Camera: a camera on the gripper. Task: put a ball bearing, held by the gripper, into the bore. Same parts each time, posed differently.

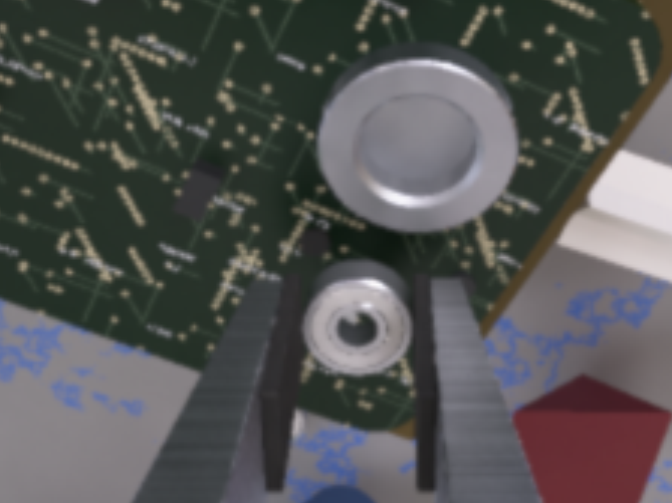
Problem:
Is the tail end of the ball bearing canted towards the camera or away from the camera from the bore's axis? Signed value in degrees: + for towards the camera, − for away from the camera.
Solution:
6.8

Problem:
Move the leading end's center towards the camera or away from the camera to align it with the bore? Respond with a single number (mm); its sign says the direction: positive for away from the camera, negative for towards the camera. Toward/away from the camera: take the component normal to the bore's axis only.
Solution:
-30.2
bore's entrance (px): (418, 152)

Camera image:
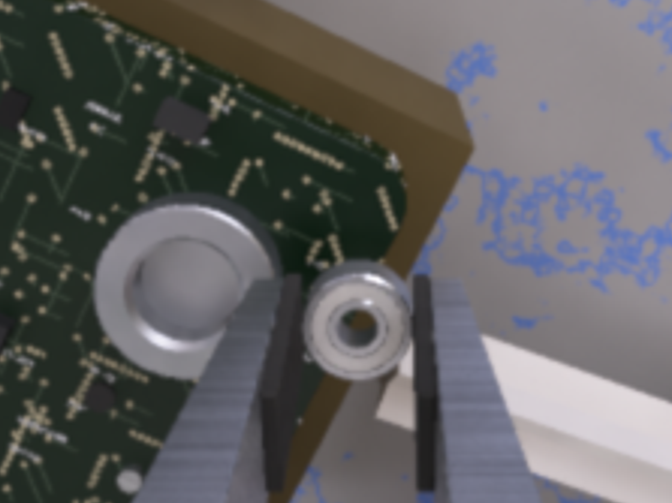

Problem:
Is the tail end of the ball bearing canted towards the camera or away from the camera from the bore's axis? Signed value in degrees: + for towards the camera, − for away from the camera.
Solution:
0.0
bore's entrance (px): (184, 294)

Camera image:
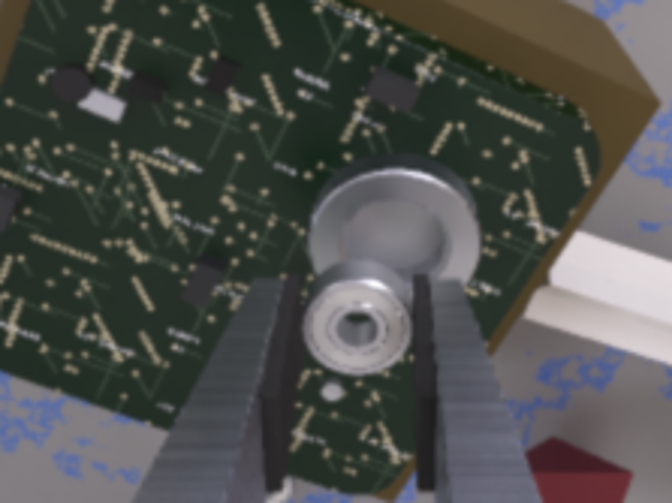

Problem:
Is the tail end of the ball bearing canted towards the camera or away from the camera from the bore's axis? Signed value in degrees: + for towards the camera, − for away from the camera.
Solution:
3.4

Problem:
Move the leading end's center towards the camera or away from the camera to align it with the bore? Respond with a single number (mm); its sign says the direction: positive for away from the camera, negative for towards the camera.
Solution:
-3.9
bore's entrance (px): (394, 247)

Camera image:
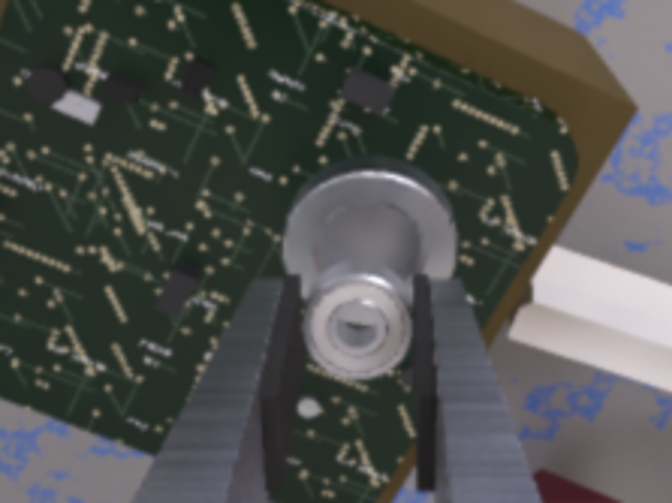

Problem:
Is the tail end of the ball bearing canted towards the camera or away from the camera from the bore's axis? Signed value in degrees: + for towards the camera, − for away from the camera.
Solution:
8.1

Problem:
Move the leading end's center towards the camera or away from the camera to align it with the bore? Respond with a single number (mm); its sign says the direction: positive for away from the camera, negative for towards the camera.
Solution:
-5.1
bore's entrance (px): (370, 252)

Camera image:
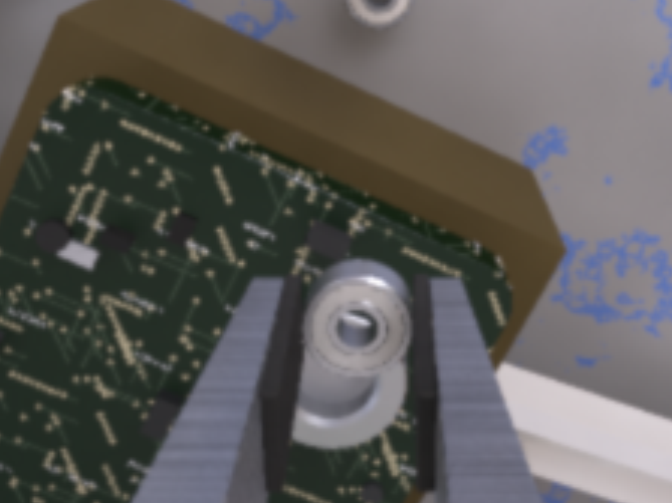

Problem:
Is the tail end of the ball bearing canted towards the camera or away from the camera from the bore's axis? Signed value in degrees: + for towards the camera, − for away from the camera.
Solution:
0.0

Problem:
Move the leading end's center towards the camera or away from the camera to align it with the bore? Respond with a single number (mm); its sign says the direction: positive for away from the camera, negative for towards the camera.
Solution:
30.8
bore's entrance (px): (330, 383)

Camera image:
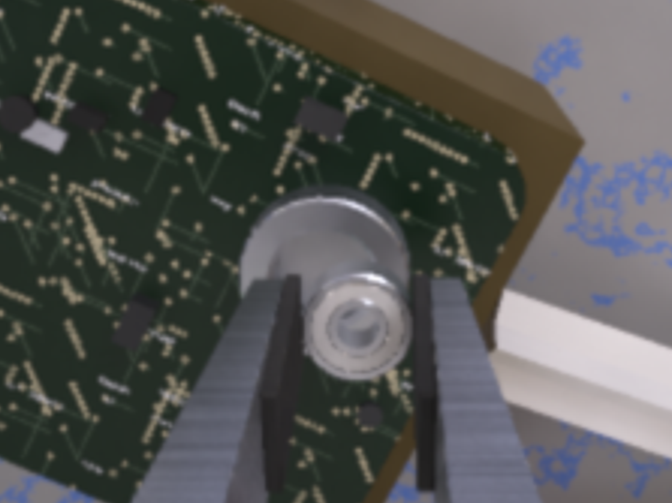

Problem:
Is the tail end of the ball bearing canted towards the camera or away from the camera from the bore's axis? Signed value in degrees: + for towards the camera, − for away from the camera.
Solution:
3.2

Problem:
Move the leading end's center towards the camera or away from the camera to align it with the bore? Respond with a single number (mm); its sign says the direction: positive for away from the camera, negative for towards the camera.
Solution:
1.1
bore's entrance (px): (323, 279)

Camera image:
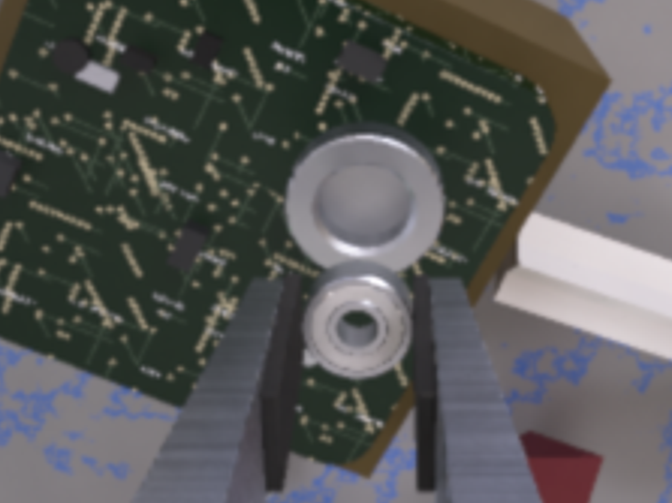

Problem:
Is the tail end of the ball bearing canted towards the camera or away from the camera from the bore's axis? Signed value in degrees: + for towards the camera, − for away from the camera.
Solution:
5.7

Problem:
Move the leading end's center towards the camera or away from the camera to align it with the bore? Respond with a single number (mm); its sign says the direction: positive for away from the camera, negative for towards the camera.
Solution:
-5.1
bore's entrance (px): (364, 210)

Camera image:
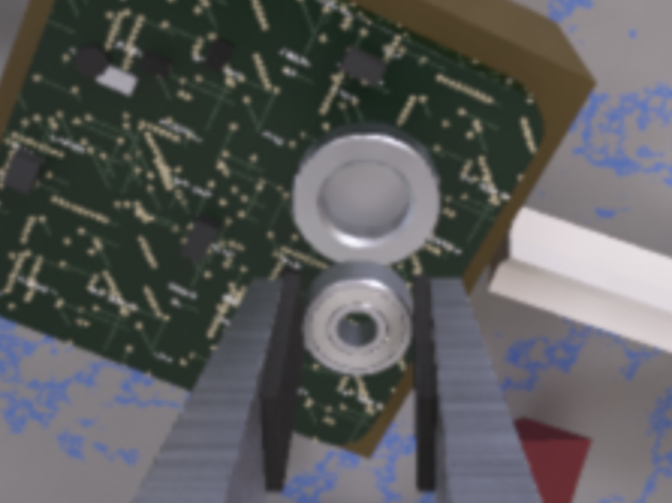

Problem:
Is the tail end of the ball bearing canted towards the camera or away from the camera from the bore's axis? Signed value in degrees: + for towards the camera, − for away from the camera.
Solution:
0.0

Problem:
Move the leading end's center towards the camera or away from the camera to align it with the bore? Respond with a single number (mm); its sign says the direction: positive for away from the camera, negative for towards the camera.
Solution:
0.0
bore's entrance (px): (365, 204)
